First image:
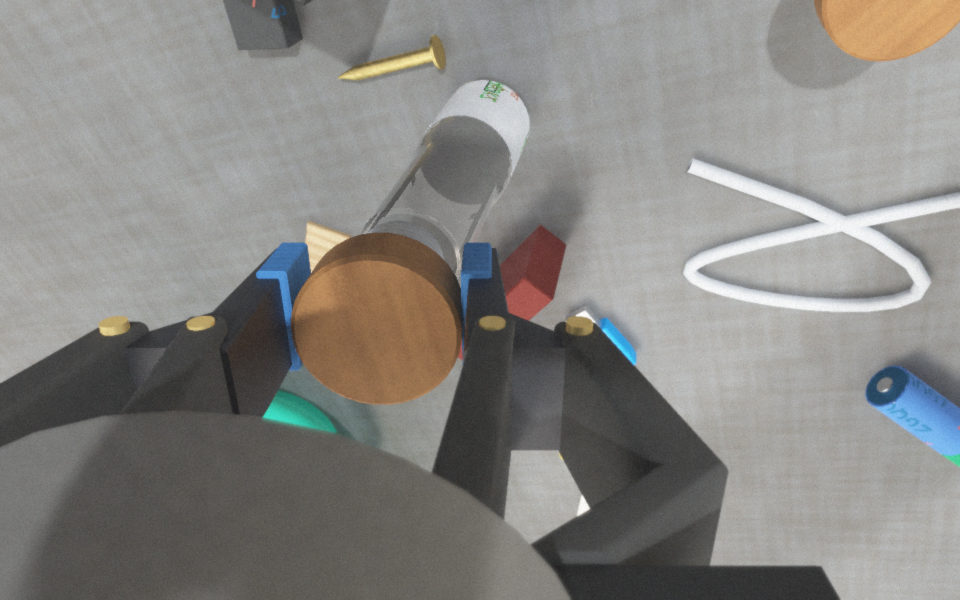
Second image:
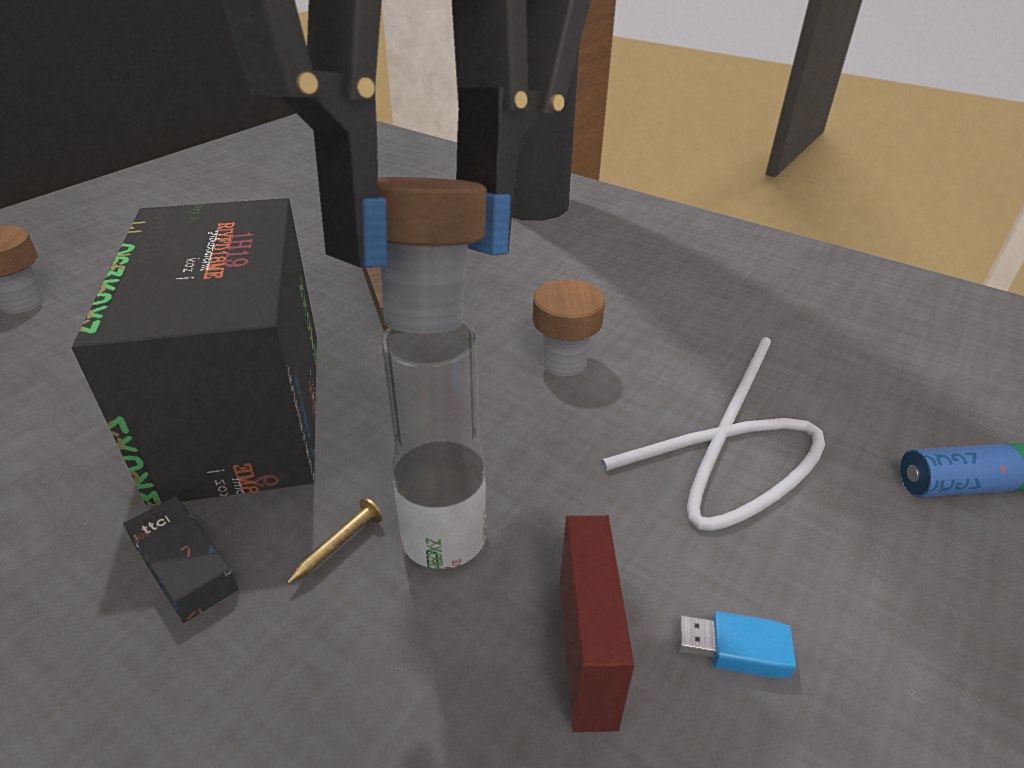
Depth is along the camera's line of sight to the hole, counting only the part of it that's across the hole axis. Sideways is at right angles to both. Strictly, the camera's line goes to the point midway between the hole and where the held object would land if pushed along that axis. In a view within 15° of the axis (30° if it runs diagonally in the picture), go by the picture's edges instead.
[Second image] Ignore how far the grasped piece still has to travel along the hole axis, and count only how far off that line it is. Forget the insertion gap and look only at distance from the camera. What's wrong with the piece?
Too far from the camera.
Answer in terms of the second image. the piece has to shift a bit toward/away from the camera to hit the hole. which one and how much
toward, 1 mm
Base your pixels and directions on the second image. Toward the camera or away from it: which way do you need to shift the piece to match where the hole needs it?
Toward
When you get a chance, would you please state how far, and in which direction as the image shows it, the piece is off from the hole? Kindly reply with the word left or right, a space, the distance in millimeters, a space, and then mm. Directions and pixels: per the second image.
left 1 mm
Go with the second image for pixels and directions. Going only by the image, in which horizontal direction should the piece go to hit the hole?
Rightward
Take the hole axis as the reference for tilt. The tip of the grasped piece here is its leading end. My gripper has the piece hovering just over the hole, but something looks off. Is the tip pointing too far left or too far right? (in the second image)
Too far left.
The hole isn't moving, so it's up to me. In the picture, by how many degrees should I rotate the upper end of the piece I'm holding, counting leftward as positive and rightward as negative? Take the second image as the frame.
5°
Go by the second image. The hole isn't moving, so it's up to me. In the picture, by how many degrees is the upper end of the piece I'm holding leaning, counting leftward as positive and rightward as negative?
-5°
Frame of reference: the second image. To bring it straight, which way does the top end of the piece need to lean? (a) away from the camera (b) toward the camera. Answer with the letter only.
b
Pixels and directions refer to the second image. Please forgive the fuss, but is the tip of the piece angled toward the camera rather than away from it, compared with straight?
Yes
